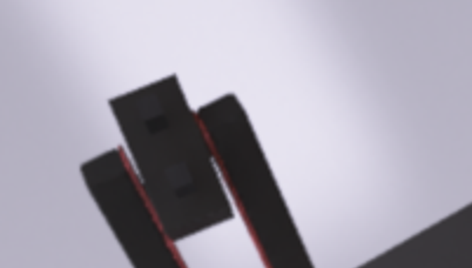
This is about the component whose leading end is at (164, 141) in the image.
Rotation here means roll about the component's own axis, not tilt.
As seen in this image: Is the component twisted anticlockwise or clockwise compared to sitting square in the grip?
clockwise
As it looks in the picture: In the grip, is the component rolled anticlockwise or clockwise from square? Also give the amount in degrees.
clockwise, 4°
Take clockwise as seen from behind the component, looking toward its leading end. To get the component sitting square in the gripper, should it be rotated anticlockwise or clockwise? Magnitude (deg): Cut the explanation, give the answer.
clockwise, 4°
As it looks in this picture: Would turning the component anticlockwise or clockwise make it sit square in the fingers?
anticlockwise
